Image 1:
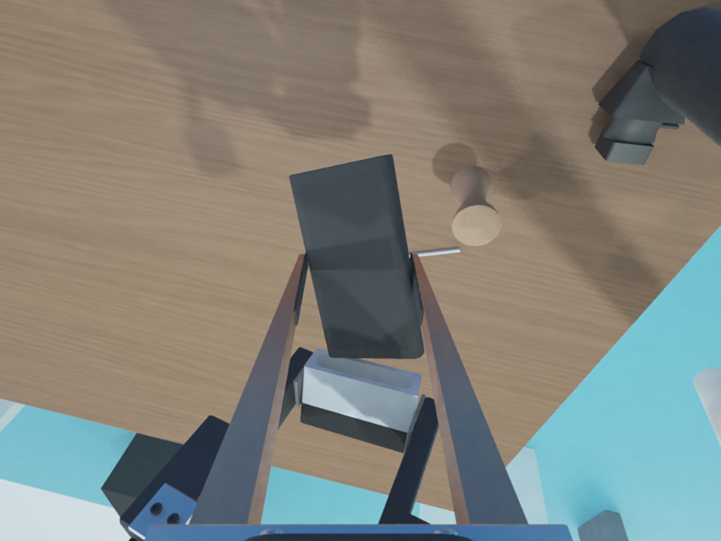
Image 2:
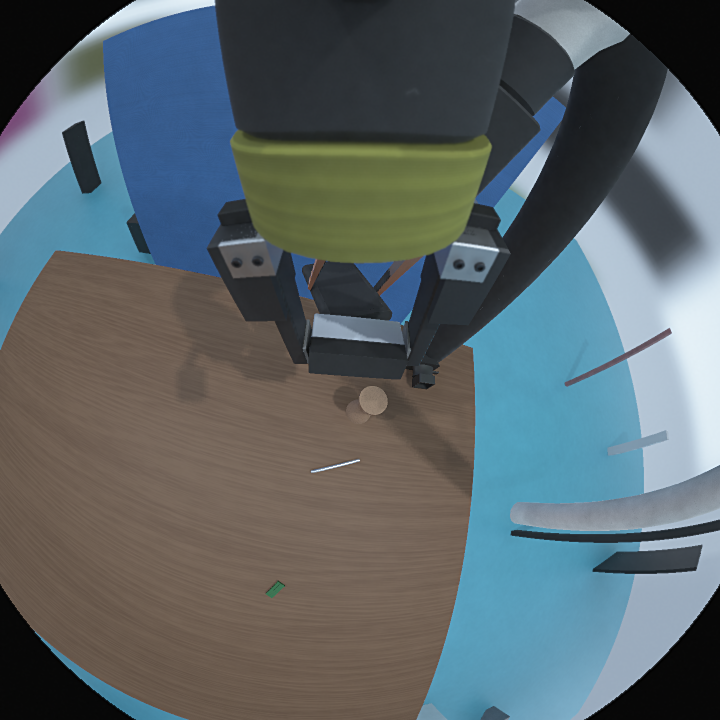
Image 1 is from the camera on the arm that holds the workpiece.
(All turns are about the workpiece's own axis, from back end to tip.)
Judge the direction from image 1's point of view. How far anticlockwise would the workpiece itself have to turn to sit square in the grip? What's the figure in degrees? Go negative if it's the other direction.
23
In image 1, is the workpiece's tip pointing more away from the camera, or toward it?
away
